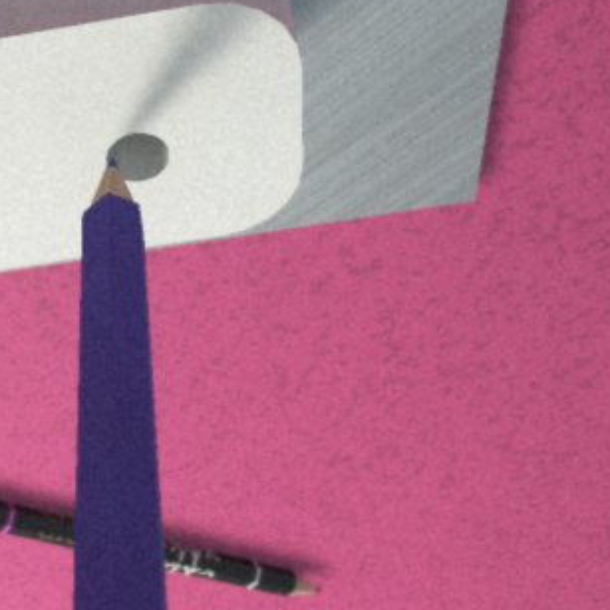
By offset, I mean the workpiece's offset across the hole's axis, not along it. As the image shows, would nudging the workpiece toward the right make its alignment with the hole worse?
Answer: No

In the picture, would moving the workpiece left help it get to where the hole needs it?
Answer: No

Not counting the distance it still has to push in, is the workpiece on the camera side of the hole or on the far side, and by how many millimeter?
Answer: On the camera side, 1.7 mm.

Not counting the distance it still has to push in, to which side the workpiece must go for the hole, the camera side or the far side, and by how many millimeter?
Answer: To the far side, 1.7 mm.

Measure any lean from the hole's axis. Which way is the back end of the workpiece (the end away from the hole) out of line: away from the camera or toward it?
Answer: Toward it

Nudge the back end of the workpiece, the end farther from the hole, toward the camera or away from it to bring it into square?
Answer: Away from it
